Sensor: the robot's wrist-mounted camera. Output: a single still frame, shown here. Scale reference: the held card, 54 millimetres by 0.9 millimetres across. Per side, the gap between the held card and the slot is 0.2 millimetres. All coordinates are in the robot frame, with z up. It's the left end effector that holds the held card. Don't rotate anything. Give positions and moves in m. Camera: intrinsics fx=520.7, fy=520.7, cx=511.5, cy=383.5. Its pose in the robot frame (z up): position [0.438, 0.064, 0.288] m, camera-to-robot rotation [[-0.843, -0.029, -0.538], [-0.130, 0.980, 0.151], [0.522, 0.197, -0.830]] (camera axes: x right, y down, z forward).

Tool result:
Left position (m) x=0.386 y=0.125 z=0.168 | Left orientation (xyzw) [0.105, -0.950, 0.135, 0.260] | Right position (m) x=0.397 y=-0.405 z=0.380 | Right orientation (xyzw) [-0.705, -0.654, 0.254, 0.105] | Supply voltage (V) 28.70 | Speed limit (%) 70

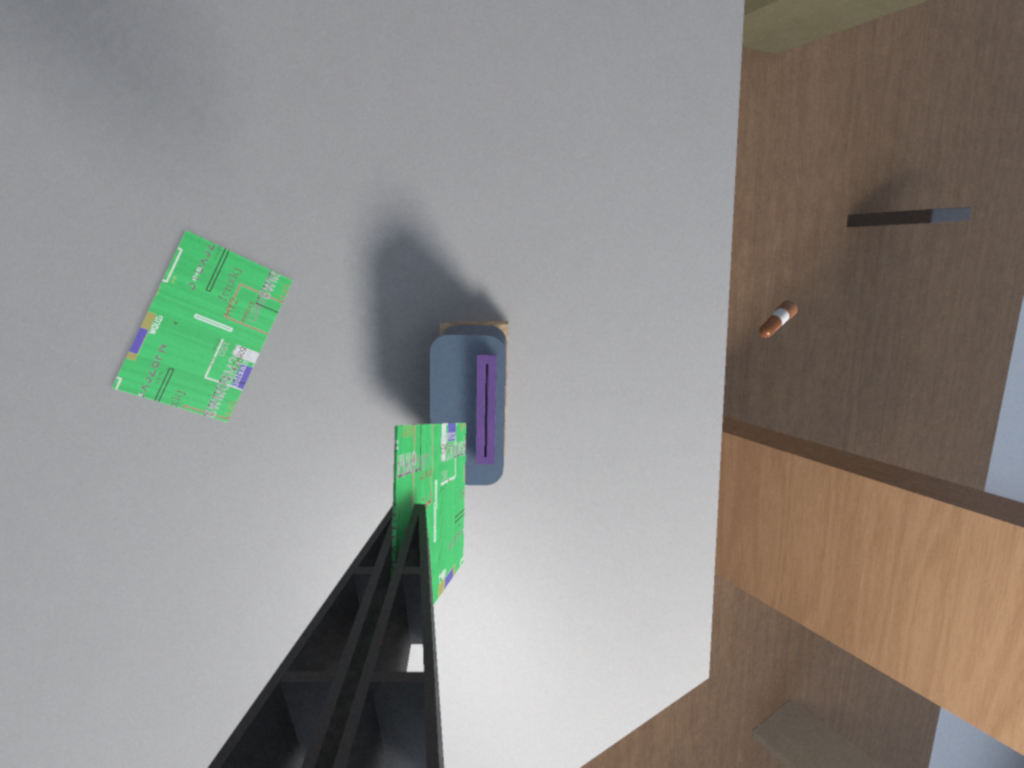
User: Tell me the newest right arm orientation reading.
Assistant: [-0.705, -0.654, 0.254, 0.105]
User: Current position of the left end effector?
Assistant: x=0.386 y=0.125 z=0.168
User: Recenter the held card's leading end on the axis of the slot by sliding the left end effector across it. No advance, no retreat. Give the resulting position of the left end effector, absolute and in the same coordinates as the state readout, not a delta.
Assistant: x=0.383 y=0.117 z=0.170
